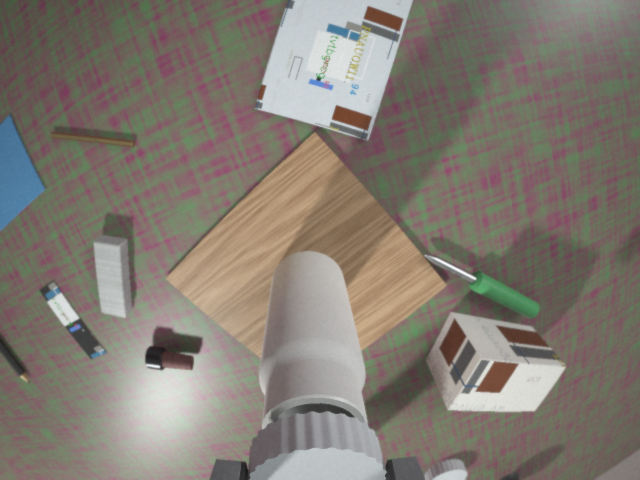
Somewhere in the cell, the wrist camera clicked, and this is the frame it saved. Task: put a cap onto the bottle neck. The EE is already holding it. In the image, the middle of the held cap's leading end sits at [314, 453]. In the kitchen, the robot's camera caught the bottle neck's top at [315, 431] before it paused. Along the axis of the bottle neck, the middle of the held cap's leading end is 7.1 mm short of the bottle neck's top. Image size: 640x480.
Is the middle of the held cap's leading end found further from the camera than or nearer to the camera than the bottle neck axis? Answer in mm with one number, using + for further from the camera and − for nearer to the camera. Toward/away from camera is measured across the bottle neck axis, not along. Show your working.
Leading end at [314, 453], bottle neck at [315, 431]
Gap along the axis ≈ 7.1 mm
Pushed straight on, it lands at [313, 436]
Its miss has a component of 5.0 px further from the camera
Scale that way ≈ 1.77 px/mm
Offset = 5.0 / 1.77 = 2.8 mm
Answer: +2.8
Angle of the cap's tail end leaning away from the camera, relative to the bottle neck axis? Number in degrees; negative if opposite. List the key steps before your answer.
Leading end at [314, 453]
10 mm back along its center line: [316, 478]
If it were straight, that would be at [316, 478]
The difference has a component of 0.4 px nearer to the camera
At about 1.58 px/mm, that's 0.4 / 1.58 = 0.3 mm
Its tail end leans asin(0.3 / 10) = 2° that way, so its leading end points further from the camera
Answer: -2
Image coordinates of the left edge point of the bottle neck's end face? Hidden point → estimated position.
[264, 432]
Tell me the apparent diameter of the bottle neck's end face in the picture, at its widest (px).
101 px
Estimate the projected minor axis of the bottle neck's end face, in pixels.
60 px
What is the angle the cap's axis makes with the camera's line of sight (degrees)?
54°
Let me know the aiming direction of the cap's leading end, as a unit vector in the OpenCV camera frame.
[-0.07, -0.34, 0.94]
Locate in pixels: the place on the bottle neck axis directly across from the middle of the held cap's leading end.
[316, 448]
